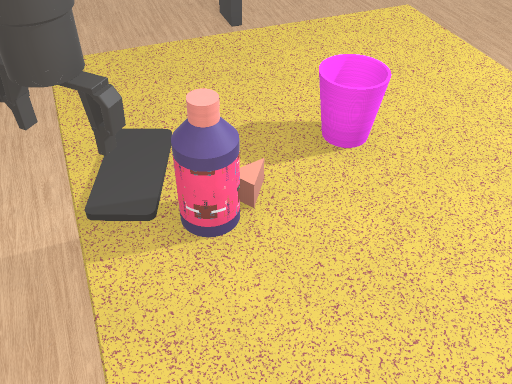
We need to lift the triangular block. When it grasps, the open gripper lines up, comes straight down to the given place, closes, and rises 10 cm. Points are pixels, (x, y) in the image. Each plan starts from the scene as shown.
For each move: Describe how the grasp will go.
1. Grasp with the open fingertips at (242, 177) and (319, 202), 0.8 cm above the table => It's held firmly, and lifts cleanly.
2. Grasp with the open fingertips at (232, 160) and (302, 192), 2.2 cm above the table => It's held firmly, and lifts cleanly.
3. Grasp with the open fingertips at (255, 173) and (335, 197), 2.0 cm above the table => A finger hits the triangular block on the way in.
